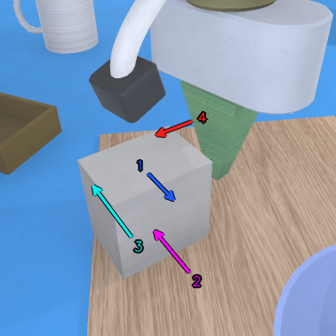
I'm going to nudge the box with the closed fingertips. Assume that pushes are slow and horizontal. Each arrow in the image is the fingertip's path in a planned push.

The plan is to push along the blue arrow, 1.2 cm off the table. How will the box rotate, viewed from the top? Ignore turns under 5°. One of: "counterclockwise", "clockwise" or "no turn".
clockwise
